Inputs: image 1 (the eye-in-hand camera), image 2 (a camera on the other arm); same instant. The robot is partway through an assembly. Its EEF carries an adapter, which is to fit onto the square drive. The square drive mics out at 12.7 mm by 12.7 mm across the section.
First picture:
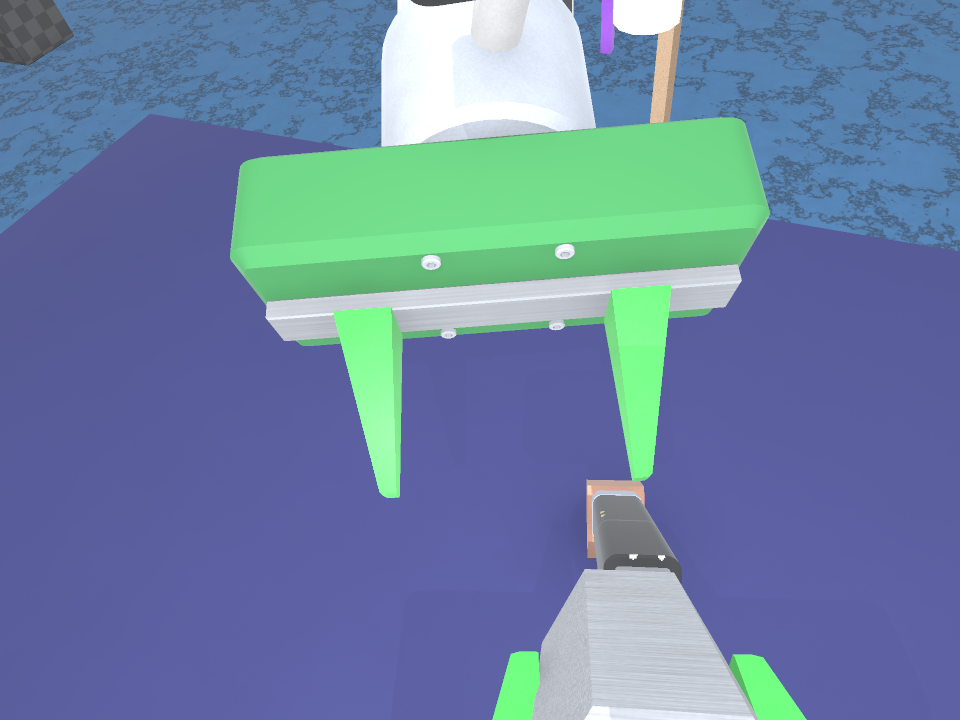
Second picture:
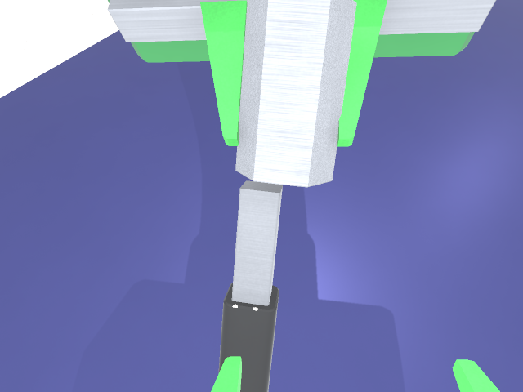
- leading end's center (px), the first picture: (629, 647)
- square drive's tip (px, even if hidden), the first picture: (665, 662)
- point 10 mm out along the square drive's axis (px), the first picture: (674, 688)
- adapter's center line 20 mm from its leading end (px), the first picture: (641, 702)
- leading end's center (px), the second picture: (283, 176)
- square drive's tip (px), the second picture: (262, 186)
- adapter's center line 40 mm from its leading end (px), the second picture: (297, 36)
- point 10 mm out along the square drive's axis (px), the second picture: (265, 155)
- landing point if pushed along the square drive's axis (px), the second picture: (281, 191)
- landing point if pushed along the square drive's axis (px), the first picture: (627, 636)
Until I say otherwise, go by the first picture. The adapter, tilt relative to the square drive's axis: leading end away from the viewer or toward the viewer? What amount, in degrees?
0 degrees
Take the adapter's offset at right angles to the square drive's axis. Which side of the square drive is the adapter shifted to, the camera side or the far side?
The camera side, 5.8 mm.
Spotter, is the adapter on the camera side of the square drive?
Yes
